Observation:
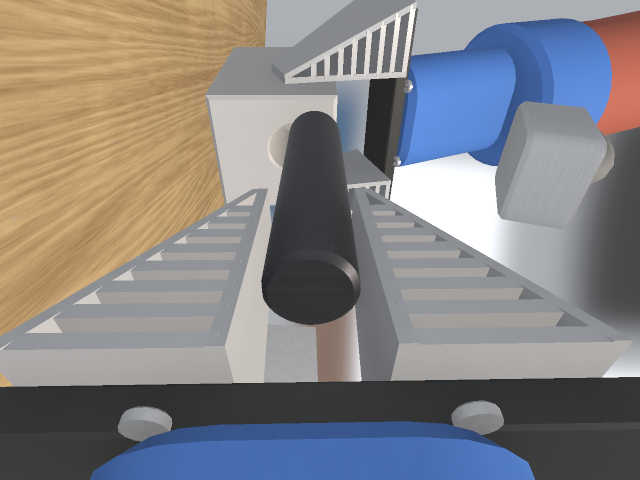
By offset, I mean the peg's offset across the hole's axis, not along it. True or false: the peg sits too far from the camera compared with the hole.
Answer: False
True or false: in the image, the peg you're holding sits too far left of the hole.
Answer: False
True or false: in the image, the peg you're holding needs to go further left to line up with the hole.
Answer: True
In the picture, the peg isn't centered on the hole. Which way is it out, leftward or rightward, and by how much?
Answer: Rightward, 7.3 mm
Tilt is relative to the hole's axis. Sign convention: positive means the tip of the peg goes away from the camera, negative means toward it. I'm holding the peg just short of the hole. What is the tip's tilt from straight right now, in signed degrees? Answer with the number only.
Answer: 5
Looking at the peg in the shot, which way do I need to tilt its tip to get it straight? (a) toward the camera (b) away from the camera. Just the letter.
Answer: a
